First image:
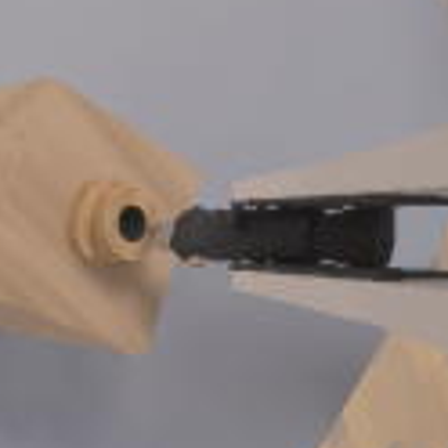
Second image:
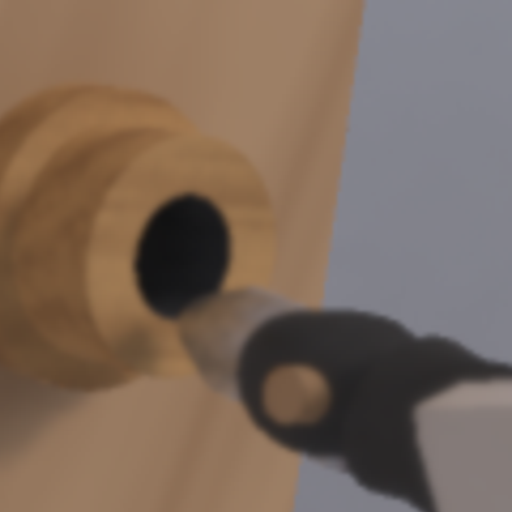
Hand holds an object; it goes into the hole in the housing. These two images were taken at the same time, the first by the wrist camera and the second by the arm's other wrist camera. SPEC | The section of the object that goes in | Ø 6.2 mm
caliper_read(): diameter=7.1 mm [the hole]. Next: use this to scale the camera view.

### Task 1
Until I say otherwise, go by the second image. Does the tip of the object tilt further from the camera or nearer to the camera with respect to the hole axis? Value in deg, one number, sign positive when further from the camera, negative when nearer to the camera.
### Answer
-4.8
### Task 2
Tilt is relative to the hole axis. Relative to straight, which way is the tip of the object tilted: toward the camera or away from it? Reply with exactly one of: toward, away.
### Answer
toward
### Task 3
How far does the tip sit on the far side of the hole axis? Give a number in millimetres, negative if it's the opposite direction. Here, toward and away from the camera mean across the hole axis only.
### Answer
-0.5
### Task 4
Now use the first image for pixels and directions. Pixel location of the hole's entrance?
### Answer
(132, 223)
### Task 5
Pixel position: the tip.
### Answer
(152, 235)
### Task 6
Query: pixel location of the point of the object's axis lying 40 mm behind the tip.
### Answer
(344, 236)
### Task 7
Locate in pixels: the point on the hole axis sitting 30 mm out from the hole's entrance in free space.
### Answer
(248, 223)
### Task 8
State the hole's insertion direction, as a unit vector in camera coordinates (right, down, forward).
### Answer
[-0.67, -0.01, 0.74]
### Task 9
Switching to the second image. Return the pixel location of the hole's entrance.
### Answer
(183, 257)
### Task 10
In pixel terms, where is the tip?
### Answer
(198, 322)
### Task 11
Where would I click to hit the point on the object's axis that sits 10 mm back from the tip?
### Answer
(335, 382)
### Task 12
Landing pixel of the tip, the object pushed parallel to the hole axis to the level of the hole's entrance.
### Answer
(162, 313)
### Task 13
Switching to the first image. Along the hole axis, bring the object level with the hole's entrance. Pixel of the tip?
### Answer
(143, 234)
